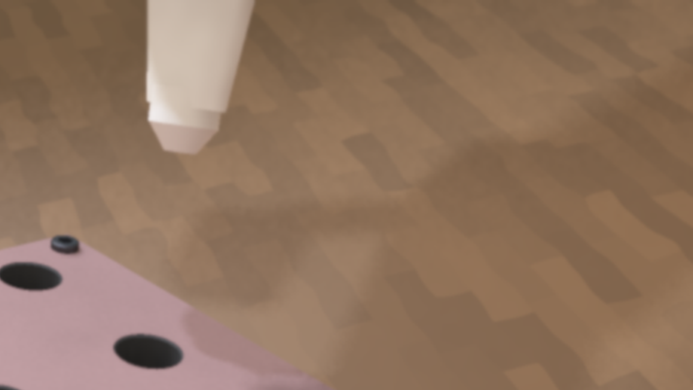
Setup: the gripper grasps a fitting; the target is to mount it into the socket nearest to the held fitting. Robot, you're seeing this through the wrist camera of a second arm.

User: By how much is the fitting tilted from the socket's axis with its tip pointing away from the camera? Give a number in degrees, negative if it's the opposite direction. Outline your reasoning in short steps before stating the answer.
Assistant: If it were straight, the fitting would be seen about 71° from end-on
It's seen about 88° from end-on
Its tail end leans 88 - 71 = 17° away from the camera, so its tip points toward the camera
So: -17
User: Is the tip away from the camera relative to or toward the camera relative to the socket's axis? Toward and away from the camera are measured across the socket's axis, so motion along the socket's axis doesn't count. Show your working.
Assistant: Tip at (180, 151), socket at (148, 351)
Gap along the axis ≈ 37.1 mm
Pushed straight in, it lands at (152, 338)
Its miss has a component of 13.4 px away from the camera
Scale that way ≈ 2.53 px/mm
Offset = 13.4 / 2.53 = 5.3 mm
So: away
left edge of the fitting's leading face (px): (164, 149)
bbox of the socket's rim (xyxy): [115, 334, 181, 368]
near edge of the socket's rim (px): (146, 367)
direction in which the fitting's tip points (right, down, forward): [-0.14, 0.96, 0.26]
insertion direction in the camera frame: [-0.15, 0.84, 0.53]
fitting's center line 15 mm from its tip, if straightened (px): (192, 65)
